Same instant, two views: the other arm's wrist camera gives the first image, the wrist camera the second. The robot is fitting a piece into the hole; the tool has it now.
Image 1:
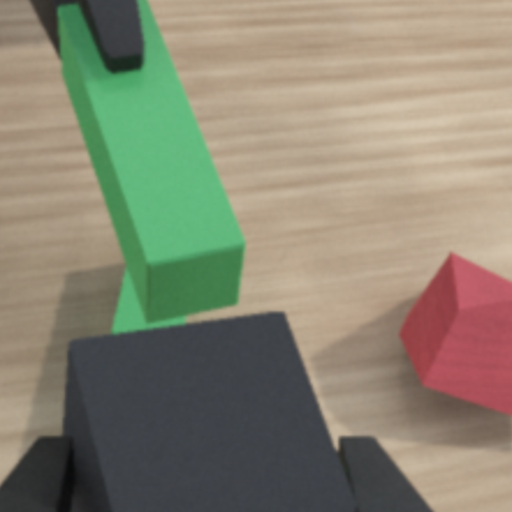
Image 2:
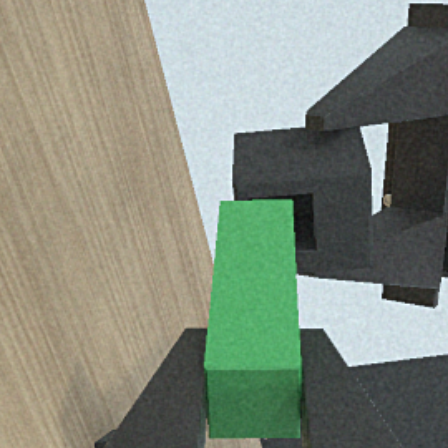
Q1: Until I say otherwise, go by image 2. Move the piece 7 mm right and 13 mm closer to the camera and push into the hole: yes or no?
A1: No. That move goes the wrong way. Twist the piece 4 degrees counterclockwise, as seen from its back end. Move the piece 7 mm right and 13 mm farther from the camera. Then guide it straight in.
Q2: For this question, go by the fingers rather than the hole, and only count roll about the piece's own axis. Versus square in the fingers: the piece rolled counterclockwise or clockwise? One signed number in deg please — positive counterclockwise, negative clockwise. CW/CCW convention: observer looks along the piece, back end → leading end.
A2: 1
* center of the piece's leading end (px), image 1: (195, 286)
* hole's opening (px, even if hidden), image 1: (166, 414)
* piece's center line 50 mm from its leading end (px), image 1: (120, 83)
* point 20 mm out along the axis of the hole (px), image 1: (135, 310)
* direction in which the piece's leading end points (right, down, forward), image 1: [0.29, 0.83, -0.49]
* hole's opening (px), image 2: (282, 225)
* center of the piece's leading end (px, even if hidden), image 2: (256, 231)
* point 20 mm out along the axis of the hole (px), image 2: (284, 260)
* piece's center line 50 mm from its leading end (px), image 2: (254, 357)
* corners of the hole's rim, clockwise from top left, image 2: (248, 199), (312, 193), (315, 250), (254, 255)
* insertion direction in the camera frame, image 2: [0.00, -0.55, 0.83]
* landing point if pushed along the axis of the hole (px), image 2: (256, 183)
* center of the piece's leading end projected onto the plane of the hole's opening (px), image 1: (240, 422)
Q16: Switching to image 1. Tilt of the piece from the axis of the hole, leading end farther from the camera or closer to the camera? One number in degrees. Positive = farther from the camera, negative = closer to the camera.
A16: 0
